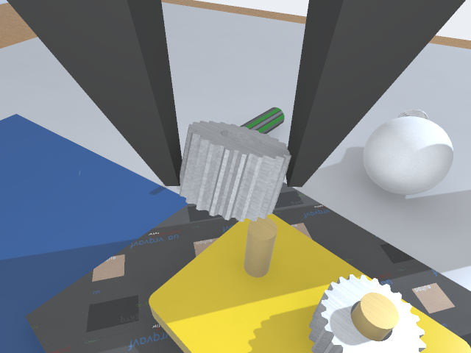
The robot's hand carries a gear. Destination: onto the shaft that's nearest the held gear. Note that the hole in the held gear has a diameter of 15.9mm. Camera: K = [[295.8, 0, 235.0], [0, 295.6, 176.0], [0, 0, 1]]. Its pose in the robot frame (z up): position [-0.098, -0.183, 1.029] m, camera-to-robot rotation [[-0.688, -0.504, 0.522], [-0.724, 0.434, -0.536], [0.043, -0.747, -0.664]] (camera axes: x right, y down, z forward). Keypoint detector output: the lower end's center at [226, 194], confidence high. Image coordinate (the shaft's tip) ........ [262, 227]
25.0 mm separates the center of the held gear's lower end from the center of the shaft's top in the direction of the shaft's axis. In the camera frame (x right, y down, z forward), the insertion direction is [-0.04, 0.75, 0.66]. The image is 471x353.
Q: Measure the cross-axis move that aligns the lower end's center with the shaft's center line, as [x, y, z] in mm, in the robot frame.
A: [-9.3, -15.0, 0.0]
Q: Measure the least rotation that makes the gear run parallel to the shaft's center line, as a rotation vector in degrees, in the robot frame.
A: [-22, -5, 0]
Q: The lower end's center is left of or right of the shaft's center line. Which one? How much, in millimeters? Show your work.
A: Lower end at [226, 194], shaft at [262, 227]
Gap along the axis ≈ 25.0 mm
Pushed straight on, it lands at [225, 233]
Its miss has a component of 36.8 px left
Scale that way ≈ 2.18 px/mm
Offset = 36.8 / 2.18 = 16.9 mm
Answer: Left, 16.9 mm
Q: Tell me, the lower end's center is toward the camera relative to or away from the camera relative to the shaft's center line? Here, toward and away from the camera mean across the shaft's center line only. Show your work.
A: Lower end at [226, 194], shaft at [262, 227]
Gap along the axis ≈ 25.0 mm
Pushed straight on, it lands at [225, 233]
Its miss has a component of 9.3 px toward the camera
Scale that way ≈ 1.74 px/mm
Offset = 9.3 / 1.74 = 5.3 mm
Answer: Toward
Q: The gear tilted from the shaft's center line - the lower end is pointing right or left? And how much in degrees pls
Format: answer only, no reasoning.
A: Left, 10 degrees
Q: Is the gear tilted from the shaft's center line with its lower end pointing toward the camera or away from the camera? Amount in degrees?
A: Toward, 20 degrees
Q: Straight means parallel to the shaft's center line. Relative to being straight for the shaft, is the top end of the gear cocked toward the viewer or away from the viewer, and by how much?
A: Away from the viewer, 20°
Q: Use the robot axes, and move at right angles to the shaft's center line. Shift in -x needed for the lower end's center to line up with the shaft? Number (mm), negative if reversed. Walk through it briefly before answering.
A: Move right ≈ 16.8 mm, along [-0.76, -0.65, 0.00]
Move away from the camera ≈ 5.4 mm, along [0.65, -0.76, 0.00]
x: 16.8 × -0.76 + 5.4 × 0.65 = -9.3 mm
Answer: 9.3
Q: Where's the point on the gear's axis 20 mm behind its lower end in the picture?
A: [238, 147]
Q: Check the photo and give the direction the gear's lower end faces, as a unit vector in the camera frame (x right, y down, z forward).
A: [-0.24, 0.90, 0.37]
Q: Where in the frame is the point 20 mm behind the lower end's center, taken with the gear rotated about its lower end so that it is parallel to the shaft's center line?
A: [227, 153]
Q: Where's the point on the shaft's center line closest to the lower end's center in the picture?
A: [269, 189]
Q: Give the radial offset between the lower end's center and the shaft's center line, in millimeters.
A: 17.7 mm
